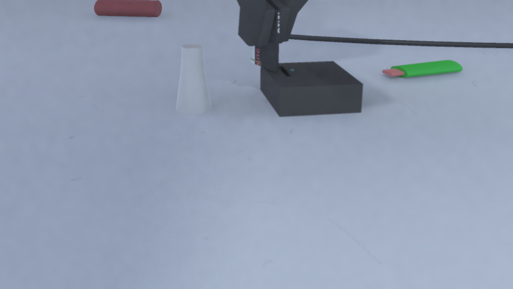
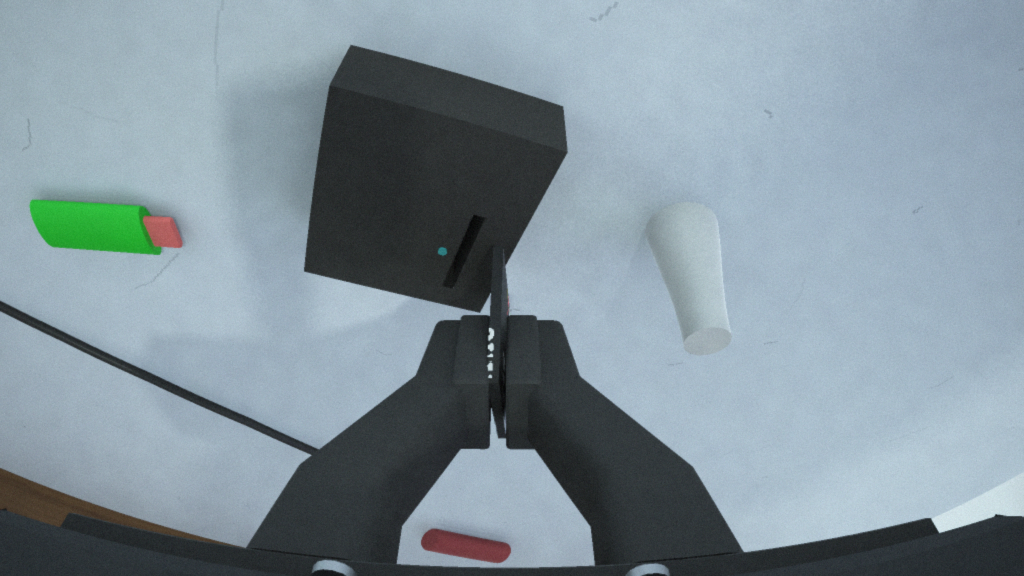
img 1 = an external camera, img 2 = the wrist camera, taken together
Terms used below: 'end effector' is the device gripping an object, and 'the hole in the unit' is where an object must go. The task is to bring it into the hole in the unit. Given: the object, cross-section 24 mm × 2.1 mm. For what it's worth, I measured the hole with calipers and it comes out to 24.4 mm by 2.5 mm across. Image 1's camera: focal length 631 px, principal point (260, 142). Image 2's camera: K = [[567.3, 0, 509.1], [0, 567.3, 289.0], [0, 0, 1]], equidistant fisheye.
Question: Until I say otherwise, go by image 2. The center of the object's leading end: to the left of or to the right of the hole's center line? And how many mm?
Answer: right, 9 mm
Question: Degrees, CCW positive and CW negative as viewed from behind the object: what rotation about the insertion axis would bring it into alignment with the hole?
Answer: -23°
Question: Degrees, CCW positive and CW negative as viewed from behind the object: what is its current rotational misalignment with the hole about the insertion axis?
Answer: 23°
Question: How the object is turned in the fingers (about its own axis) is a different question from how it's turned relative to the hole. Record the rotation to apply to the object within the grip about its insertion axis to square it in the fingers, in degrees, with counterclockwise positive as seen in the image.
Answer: -4°
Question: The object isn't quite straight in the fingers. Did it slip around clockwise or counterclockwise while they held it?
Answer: It slipped around counterclockwise, 4 degrees.
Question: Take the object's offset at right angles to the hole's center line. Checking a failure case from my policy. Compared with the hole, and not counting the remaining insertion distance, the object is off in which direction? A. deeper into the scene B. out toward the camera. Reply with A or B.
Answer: A
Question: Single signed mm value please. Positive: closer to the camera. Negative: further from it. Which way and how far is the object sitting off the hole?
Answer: -6
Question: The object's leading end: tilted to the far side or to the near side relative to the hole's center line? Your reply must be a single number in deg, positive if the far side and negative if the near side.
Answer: 0
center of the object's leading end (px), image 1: (264, 66)
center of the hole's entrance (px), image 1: (284, 70)
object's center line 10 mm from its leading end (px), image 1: (264, 48)
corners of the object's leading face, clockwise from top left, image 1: (250, 62), (253, 62), (278, 71), (275, 71)
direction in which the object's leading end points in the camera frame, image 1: [-0.01, 0.94, 0.35]
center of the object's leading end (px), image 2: (502, 282)
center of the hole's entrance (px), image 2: (462, 255)
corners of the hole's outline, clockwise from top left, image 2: (473, 215), (485, 218), (452, 290), (442, 287)
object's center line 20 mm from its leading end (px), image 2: (499, 359)
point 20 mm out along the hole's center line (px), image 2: (454, 332)
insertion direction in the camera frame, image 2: [0.02, -0.78, 0.63]
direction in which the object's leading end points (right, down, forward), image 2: [0.02, -0.78, 0.63]
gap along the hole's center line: 2 mm
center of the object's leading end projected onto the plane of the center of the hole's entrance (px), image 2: (502, 277)
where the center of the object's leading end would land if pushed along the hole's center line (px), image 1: (264, 69)
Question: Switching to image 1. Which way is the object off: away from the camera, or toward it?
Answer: away
